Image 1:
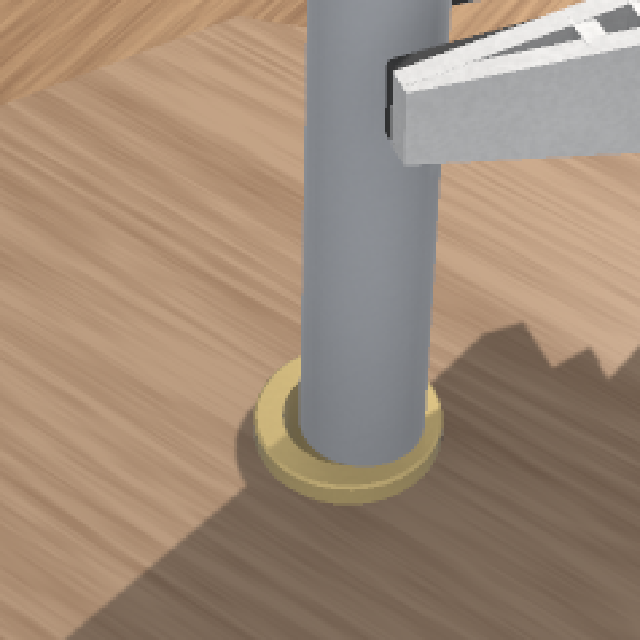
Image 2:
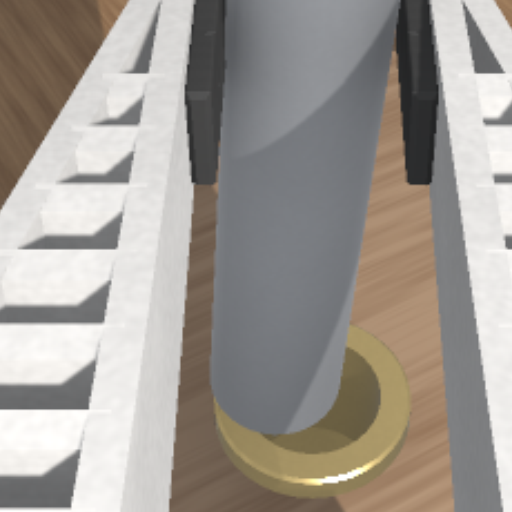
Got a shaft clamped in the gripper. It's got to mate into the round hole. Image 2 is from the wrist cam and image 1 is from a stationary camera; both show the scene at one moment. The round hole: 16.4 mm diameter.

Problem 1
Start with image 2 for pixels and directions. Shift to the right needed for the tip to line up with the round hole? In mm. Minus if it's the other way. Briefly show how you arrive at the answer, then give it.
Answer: Tip at [275, 376], round hole at [312, 393]
Gap along the axis ≈ 3.4 mm
Pushed straight in, it lands at [275, 393]
Its miss has a component of 36.8 px to the left
Scale that way ≈ 8.35 px/mm
Offset = 36.8 / 8.35 = 4.4 mm
Answer: 4.4

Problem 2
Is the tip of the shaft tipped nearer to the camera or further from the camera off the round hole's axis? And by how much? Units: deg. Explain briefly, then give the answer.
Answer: If it were straight, the shaft would be seen about 36° from end-on
It's seen about 33° from end-on
Its top leans 36 - 33 = 3° nearer to the camera, so its tip points further from the camera
Answer: 3 degrees further

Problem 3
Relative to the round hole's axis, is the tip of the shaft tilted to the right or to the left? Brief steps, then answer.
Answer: Tip at [275, 376]
50 mm back along its center line: [305, 72]
If it were straight, that would be at [266, 53]
The difference has a component of 39.2 px to the right
At about 10.64 px/mm, that's 39.2 / 10.64 = 3.7 mm
Its top leans asin(3.7 / 50) = 4° that way, so its tip points to the left
Answer: left
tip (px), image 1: [362, 421]
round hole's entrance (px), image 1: [348, 414]
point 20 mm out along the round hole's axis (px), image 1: [349, 306]
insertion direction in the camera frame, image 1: [0.03, 0.68, 0.74]
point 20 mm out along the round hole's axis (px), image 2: [312, 284]
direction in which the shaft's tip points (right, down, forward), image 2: [-0.07, 0.74, 0.66]
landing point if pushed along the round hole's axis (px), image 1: [361, 439]
